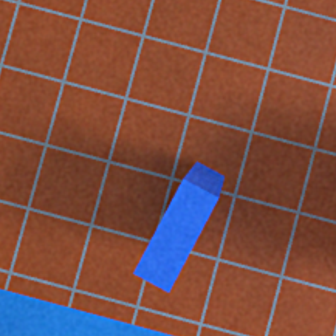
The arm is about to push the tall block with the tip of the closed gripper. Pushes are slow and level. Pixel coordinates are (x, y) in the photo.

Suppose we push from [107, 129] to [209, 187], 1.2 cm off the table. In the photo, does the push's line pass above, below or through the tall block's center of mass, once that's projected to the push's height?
Above it

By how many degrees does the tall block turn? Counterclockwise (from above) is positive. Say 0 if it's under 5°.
-39
